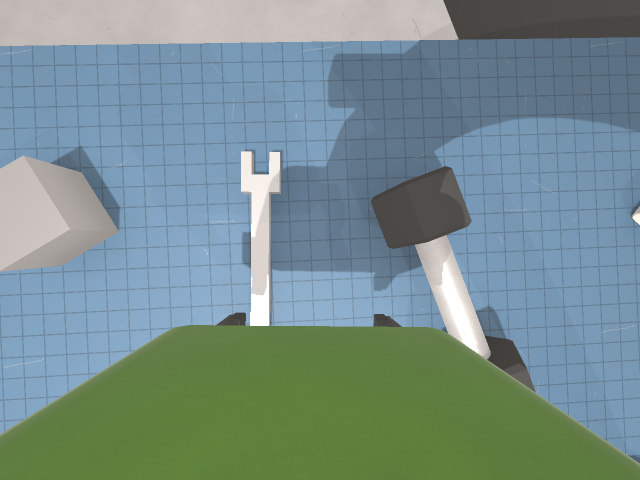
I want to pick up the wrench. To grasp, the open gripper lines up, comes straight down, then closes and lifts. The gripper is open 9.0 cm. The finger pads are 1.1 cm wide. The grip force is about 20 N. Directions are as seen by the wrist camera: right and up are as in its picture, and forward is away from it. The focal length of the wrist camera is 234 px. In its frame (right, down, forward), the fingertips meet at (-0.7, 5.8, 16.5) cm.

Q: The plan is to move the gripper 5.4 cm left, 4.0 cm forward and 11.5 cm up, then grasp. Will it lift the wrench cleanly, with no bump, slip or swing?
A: Yes
